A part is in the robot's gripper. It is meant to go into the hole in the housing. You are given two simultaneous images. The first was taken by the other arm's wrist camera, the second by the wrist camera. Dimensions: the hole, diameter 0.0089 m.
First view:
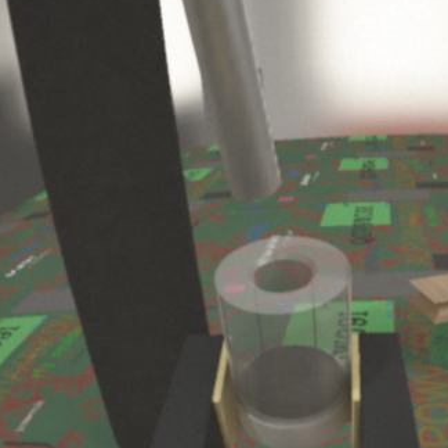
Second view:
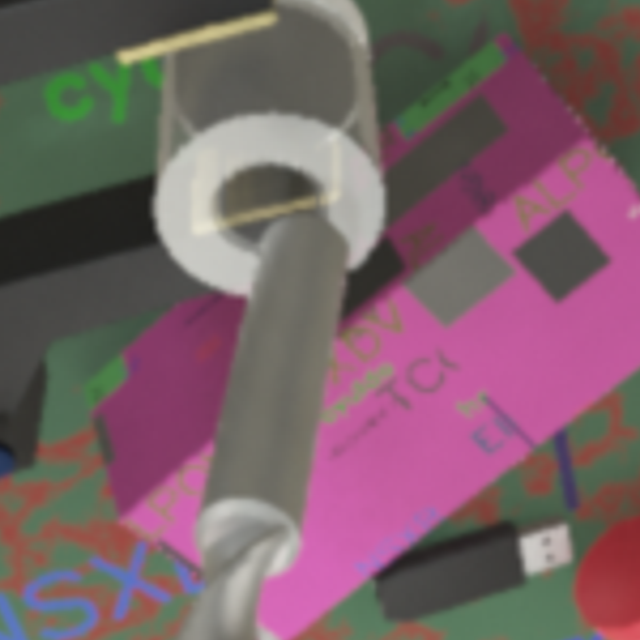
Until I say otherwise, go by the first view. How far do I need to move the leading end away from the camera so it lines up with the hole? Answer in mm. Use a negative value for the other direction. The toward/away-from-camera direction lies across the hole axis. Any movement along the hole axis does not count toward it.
-4.3

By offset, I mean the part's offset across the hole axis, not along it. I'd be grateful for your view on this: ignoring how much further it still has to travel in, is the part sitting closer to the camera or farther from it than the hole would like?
farther
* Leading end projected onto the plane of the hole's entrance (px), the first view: (263, 257)

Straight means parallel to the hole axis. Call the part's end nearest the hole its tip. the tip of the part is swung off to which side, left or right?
right
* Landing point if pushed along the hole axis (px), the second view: (302, 169)
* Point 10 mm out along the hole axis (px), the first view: (277, 211)

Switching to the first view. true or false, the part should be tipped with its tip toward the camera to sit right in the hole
true

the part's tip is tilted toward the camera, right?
no
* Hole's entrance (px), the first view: (282, 271)
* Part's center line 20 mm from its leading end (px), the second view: (276, 389)
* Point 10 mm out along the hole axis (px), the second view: (271, 276)
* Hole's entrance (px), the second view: (270, 208)
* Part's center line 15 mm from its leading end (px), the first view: (234, 95)
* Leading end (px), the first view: (256, 190)
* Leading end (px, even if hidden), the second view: (306, 246)
